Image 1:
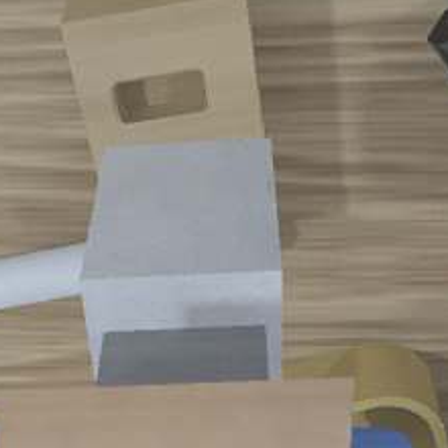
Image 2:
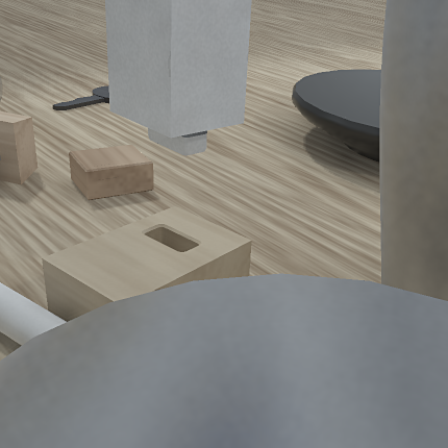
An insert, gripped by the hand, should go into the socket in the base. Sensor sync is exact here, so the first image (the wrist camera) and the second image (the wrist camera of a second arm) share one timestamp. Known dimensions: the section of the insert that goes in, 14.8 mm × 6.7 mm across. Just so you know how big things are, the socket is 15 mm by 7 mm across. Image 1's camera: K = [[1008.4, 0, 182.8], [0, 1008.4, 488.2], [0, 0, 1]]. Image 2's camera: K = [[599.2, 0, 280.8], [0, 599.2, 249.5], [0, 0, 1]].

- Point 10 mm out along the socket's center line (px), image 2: (171, 203)
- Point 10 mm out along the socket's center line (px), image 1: (158, 124)
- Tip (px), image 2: (176, 145)
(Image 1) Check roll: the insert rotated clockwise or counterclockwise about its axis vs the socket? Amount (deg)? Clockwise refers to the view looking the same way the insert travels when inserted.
Clockwise, 6°
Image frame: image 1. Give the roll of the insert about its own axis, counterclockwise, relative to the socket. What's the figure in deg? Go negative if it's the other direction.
-6
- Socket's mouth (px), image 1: (161, 99)
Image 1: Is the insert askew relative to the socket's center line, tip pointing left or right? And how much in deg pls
0°
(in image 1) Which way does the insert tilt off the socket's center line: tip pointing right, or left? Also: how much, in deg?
0°
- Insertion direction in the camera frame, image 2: [-0.09, 0.87, 0.48]
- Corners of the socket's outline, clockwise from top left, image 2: (142, 232), (161, 224), (201, 242), (181, 251)
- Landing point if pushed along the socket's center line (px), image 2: (176, 248)
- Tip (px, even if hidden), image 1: (193, 191)
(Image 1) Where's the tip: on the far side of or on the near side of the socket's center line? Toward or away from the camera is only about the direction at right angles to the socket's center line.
Far side
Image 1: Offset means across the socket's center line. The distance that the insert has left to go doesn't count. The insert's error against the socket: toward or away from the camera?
Away
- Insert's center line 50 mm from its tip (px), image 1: (184, 400)
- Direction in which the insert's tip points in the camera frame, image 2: [-0.09, 0.88, 0.47]
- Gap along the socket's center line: 28 mm
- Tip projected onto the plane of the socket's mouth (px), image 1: (196, 112)
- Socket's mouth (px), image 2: (171, 237)
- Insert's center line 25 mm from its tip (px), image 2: (178, 34)
